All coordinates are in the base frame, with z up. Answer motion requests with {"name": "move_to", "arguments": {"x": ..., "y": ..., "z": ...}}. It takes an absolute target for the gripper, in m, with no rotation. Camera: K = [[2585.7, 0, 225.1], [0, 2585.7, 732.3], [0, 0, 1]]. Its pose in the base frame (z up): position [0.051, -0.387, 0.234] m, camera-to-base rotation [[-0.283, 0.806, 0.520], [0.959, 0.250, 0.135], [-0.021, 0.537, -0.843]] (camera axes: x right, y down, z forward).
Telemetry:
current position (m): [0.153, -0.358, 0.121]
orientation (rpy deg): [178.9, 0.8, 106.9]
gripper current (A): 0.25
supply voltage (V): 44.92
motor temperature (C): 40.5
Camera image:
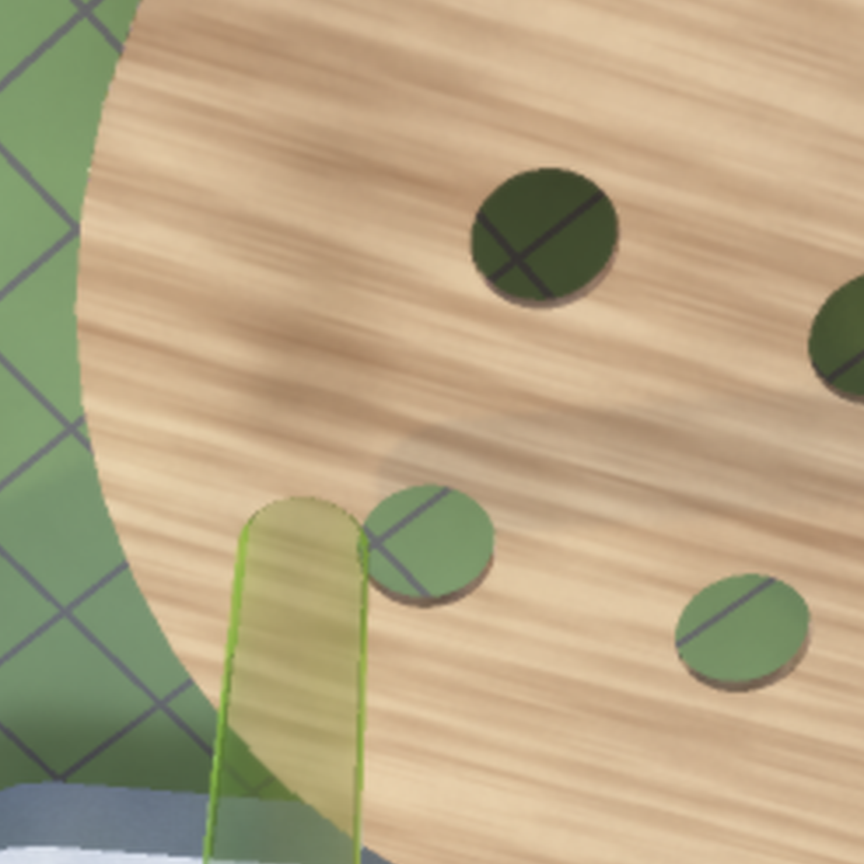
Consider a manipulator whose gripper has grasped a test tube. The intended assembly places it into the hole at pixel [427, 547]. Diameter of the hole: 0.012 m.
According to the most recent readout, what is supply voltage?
44.92 V
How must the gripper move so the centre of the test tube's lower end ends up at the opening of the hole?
{"name": "move_to", "arguments": {"x": 0.154, "y": -0.346, "z": 0.112}}
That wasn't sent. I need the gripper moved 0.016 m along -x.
{"name": "move_to", "arguments": {"x": 0.137, "y": -0.358, "z": 0.121}}
